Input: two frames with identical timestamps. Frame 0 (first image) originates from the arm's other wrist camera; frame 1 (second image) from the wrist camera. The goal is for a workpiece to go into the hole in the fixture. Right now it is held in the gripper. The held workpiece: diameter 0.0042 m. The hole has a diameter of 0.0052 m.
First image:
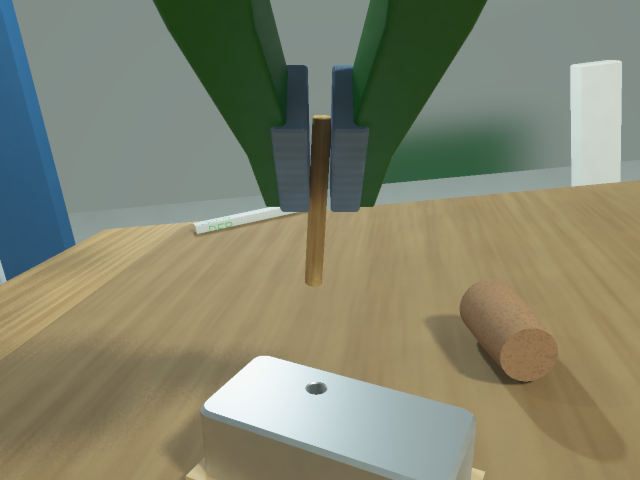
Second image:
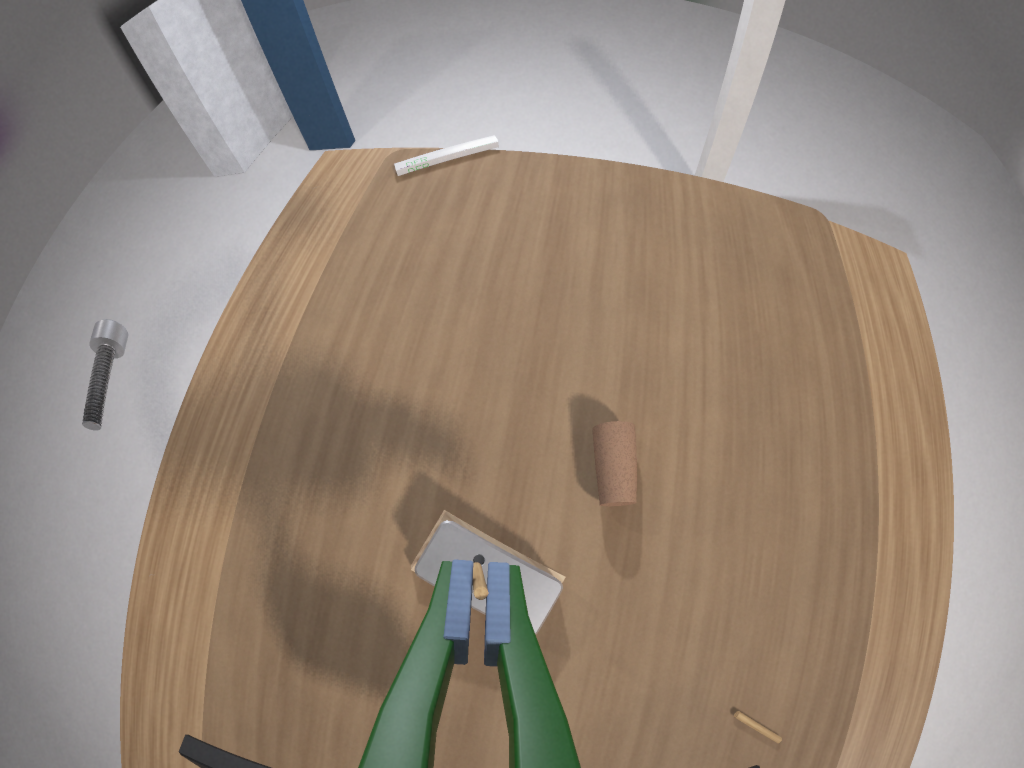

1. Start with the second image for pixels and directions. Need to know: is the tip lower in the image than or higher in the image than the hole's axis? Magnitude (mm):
Lower, 0.2 mm
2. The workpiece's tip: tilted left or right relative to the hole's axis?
Left
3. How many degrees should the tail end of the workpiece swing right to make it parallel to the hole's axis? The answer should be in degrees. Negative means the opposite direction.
-3
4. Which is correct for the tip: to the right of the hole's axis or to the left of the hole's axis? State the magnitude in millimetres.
Left, 0.5 mm
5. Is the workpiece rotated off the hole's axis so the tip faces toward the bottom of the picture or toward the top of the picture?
Up
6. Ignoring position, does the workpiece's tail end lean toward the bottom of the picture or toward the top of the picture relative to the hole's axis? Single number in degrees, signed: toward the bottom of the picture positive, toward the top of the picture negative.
5
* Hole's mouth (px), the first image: (316, 388)
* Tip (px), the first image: (313, 282)
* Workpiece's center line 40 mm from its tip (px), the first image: (322, 117)
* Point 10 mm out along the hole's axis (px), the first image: (316, 354)
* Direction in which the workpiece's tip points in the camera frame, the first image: [-0.05, 0.91, 0.41]
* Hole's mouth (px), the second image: (478, 560)
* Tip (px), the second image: (476, 567)
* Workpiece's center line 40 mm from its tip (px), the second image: (481, 593)
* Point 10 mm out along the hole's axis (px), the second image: (478, 562)
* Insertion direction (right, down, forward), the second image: [-0.06, 0.32, 0.94]
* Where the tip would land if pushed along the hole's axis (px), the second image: (477, 560)
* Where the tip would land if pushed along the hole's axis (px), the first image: (314, 388)
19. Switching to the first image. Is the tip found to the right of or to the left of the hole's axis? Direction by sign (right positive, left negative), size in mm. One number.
-0.5
